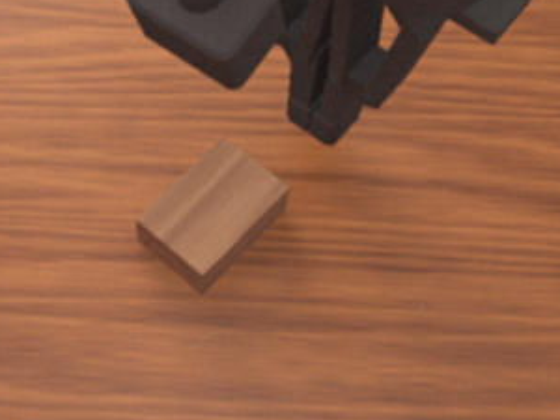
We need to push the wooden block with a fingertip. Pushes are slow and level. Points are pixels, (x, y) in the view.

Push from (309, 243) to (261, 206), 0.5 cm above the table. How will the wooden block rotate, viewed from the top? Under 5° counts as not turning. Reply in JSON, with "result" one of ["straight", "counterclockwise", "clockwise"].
{"result": "counterclockwise"}
